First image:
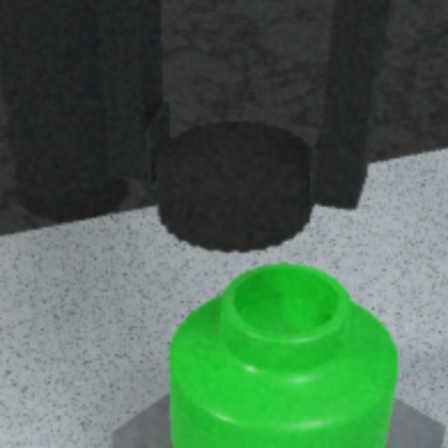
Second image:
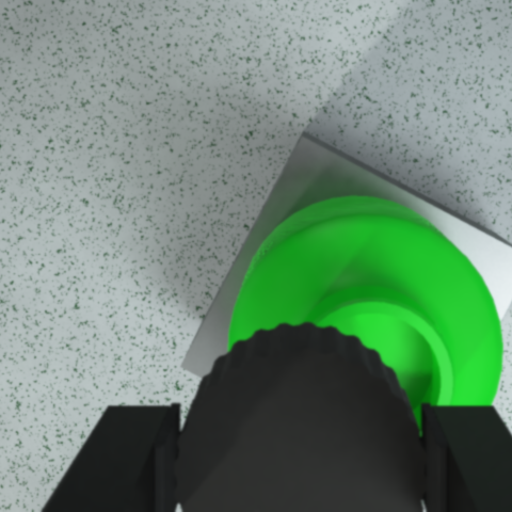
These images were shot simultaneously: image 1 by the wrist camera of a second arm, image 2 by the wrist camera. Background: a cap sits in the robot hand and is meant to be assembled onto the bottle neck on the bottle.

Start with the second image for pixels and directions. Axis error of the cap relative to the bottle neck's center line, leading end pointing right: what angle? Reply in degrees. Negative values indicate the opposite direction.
0
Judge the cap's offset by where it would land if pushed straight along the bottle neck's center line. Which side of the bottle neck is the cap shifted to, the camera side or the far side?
The camera side, 3 mm.
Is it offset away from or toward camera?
Toward
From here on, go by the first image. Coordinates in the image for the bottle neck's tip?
(285, 299)
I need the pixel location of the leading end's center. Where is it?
(234, 208)
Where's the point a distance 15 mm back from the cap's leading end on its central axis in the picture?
(235, 167)
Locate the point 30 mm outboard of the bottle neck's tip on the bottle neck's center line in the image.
(290, 226)
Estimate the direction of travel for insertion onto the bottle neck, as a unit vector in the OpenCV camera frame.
[0.05, 0.70, 0.71]
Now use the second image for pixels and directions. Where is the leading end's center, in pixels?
(300, 435)
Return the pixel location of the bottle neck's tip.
(372, 381)
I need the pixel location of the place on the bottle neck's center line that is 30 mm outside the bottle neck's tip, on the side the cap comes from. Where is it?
(384, 431)
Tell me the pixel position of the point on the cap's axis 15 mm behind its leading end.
(300, 468)
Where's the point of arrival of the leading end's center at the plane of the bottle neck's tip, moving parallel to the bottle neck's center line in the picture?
(301, 379)
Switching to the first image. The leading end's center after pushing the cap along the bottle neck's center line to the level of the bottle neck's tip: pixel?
(232, 290)
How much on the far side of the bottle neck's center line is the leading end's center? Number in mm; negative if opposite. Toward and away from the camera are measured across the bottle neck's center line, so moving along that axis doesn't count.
5
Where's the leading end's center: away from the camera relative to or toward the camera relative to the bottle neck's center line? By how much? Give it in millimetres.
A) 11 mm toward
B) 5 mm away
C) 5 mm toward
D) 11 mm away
B
